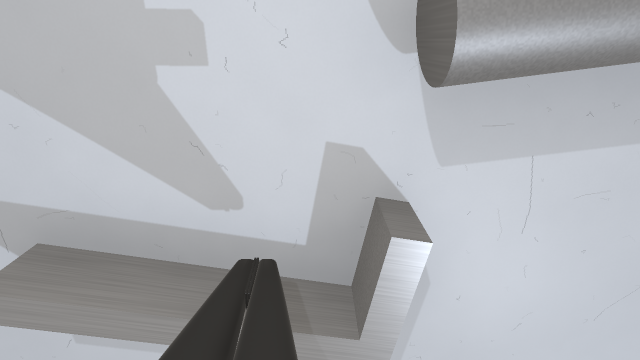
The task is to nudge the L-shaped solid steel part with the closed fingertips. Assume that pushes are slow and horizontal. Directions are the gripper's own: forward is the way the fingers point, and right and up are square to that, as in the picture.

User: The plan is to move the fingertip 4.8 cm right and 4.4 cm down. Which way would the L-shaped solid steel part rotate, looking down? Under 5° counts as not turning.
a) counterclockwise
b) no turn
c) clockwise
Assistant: c

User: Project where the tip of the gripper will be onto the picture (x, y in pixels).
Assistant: (372, 345)

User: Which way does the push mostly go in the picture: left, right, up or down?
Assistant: right

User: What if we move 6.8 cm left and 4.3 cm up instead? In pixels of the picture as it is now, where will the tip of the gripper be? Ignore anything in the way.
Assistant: (48, 163)

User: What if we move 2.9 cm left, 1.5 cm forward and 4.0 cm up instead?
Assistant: (180, 156)
